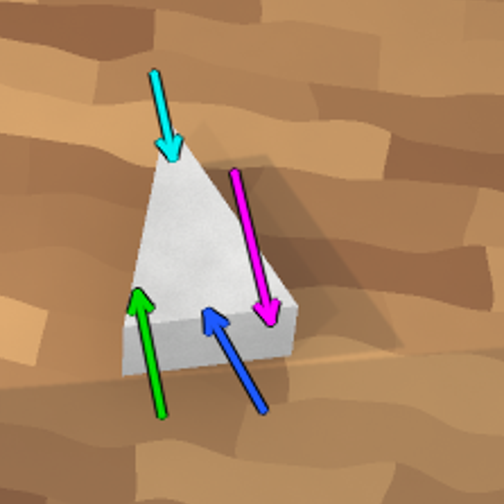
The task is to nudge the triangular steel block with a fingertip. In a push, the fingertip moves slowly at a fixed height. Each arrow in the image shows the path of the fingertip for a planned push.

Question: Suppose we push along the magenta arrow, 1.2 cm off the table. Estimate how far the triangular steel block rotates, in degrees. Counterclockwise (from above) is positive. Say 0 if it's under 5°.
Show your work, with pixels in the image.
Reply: The push goes from (234, 172) to (270, 321).
In the image, it goes mostly down.
The center of mass is at (193, 272).
The push's line passes right of the center of mass.
Pushing down, right of the center of mass, turns it clockwise.
Answer: -10
